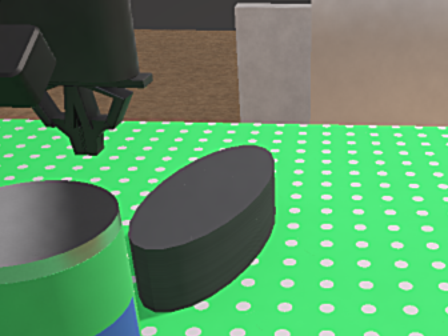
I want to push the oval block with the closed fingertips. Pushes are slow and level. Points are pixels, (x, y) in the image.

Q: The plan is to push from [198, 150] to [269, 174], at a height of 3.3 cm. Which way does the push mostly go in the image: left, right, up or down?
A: right

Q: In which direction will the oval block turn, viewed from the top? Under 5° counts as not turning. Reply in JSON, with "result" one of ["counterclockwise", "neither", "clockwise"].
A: {"result": "clockwise"}
